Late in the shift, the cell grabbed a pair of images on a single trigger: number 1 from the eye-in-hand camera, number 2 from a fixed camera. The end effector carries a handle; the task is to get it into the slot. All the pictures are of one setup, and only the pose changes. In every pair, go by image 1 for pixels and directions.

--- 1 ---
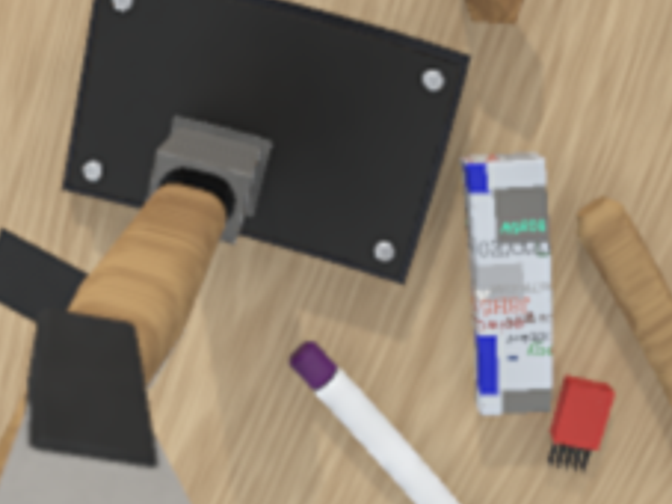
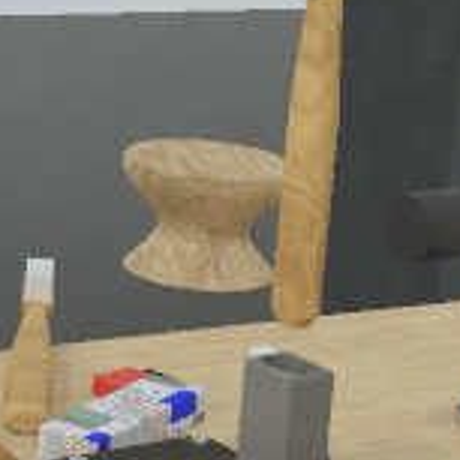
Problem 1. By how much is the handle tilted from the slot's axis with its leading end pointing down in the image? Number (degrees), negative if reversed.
0
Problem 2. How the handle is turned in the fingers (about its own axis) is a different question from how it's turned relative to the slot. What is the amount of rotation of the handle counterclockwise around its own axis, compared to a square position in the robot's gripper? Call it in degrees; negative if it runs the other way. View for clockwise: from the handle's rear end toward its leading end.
0
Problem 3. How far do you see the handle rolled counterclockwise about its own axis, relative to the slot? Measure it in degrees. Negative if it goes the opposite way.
0
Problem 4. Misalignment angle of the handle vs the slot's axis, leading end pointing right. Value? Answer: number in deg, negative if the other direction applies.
0
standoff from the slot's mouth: 10.8 mm

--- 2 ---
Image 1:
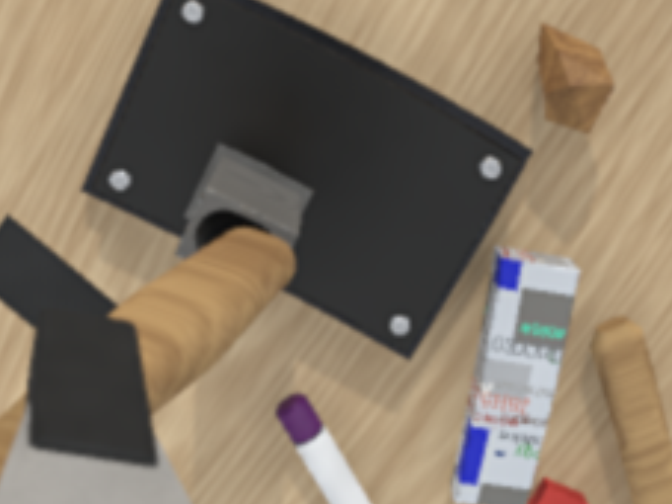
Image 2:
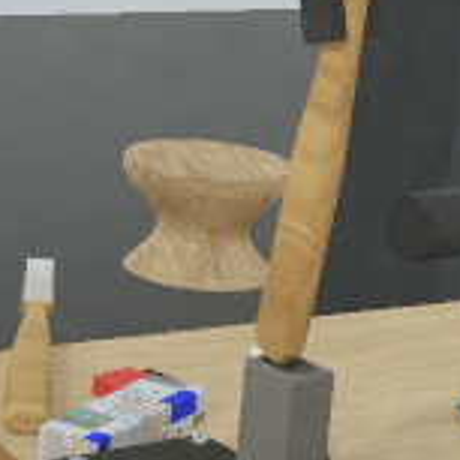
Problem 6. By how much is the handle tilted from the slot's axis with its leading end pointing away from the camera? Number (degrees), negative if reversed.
3
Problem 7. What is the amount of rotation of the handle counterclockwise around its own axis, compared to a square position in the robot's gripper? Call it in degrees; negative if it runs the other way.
0
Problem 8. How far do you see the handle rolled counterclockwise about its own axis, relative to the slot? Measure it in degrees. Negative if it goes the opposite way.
12
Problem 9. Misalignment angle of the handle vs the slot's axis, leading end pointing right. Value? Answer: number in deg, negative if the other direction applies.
10
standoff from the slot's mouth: 0.9 mm

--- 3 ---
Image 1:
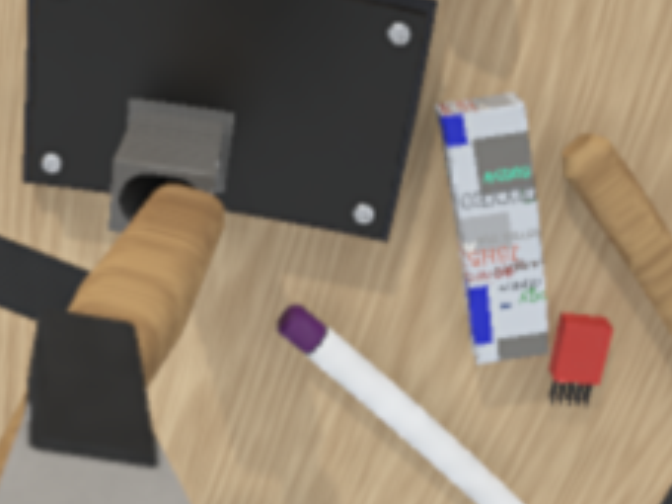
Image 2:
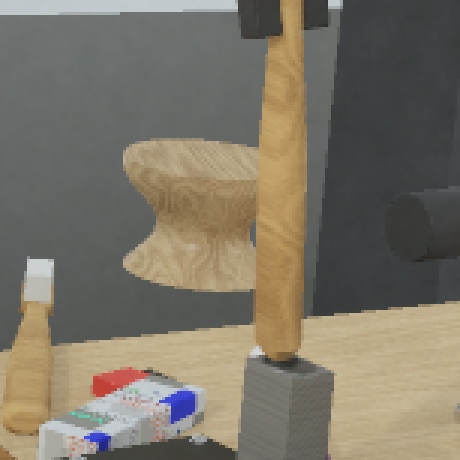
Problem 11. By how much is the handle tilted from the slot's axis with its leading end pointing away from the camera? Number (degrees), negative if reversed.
8
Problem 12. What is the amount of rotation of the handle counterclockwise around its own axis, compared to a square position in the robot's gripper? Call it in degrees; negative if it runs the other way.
0
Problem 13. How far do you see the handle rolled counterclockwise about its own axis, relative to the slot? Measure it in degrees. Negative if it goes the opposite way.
-5
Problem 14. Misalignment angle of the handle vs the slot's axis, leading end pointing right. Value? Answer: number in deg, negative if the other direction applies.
5
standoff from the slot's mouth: 1.0 mm

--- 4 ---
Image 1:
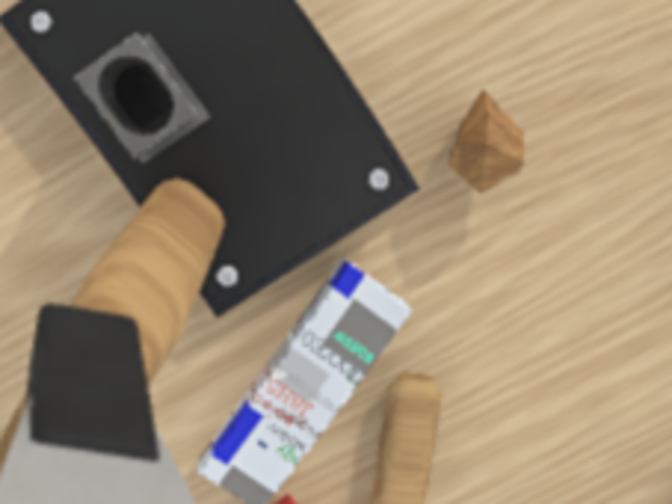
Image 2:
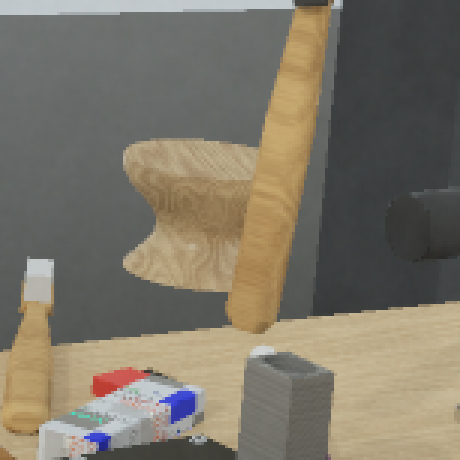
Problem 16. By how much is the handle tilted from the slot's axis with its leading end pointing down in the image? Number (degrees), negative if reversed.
-7
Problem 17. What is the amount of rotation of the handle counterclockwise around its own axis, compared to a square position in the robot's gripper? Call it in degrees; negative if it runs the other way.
-27
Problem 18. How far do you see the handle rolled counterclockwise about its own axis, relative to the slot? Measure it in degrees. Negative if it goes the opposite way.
15
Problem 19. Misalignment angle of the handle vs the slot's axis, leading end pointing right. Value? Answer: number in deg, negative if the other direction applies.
7
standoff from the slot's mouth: 2.0 mm

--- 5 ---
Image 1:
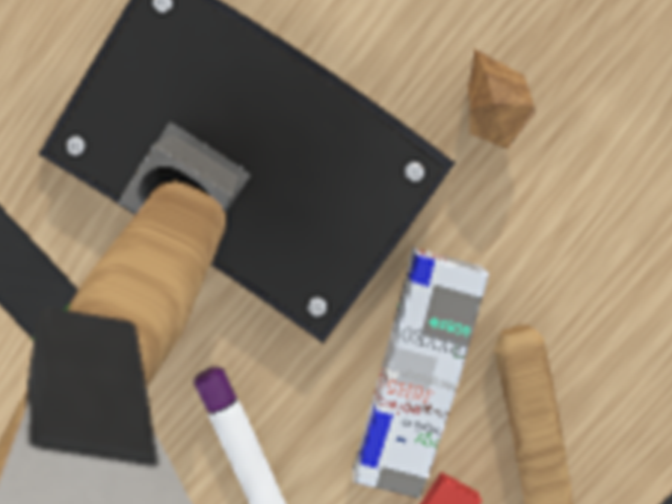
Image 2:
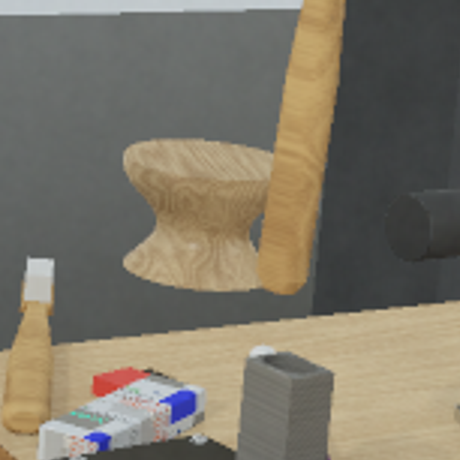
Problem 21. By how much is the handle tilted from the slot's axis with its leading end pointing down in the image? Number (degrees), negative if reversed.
-5
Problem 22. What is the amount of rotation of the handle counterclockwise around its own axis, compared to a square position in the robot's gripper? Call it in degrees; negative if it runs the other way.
-10
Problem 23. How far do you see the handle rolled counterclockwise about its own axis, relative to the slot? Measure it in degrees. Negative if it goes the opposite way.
10
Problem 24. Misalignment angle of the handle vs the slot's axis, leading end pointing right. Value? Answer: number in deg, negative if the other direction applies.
2
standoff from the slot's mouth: 19.3 mm

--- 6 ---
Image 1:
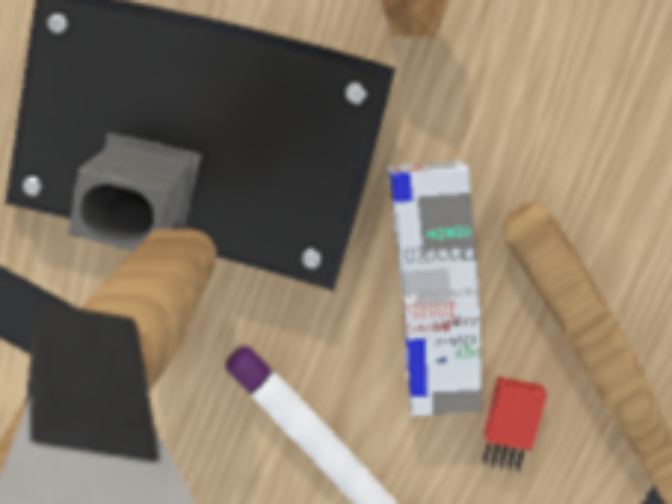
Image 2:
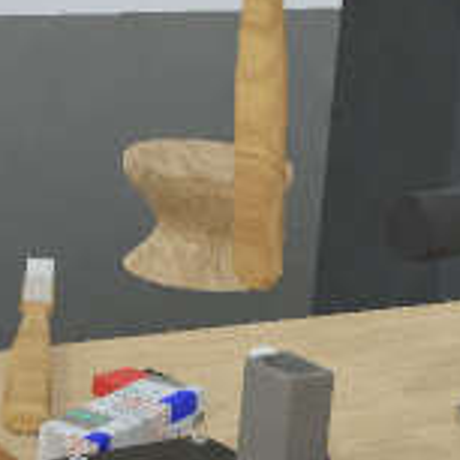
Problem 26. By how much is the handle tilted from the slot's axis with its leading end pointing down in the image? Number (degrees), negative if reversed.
5
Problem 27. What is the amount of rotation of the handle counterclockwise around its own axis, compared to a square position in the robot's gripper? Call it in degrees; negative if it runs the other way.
15
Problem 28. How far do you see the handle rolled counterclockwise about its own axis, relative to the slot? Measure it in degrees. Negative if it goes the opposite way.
15
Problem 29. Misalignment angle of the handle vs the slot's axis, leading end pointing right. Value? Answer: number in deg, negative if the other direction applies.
-1
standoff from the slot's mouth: 17.1 mm
